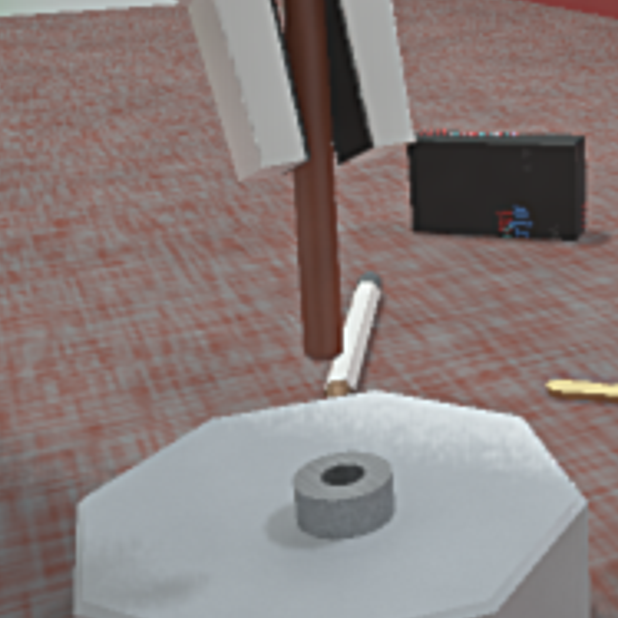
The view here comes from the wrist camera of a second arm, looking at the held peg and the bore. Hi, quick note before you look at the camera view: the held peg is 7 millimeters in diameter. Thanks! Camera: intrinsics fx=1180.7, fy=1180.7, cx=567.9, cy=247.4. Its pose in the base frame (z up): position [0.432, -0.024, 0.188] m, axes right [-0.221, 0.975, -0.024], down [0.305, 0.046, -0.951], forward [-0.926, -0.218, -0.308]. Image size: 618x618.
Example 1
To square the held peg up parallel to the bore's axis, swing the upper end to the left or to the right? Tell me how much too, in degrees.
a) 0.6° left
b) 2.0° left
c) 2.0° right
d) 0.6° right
b
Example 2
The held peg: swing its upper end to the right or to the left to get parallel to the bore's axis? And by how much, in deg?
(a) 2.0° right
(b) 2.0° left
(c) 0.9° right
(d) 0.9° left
b
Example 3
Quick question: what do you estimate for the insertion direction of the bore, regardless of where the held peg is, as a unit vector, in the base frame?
[0.00, 0.00, -1.00]
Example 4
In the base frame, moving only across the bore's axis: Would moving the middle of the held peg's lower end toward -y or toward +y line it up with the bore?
-y
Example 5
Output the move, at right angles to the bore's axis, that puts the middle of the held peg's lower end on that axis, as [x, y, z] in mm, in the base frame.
[-9.8, -3.3, 0.0]
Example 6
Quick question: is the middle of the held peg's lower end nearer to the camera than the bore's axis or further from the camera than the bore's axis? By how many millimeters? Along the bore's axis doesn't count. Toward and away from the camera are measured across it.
nearer, 10.3 mm
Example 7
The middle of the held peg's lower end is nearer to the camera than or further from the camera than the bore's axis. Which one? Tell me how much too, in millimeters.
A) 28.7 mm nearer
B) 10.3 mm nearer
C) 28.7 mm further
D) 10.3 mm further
B
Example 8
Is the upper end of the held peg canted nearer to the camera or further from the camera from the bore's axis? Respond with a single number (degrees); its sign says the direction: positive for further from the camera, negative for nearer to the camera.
13.1
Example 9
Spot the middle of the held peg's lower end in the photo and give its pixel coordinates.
(324,358)
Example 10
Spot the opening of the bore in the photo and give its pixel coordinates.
(342,474)
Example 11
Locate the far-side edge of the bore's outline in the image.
(341,464)
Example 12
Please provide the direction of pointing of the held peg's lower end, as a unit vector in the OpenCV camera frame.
[0.04, 1.00, 0.08]
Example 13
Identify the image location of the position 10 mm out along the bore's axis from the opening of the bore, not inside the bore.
(338,427)
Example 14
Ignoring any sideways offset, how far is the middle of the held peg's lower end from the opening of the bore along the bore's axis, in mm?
28.3 mm
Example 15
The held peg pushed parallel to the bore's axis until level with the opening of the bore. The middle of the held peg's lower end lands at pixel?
(338,502)
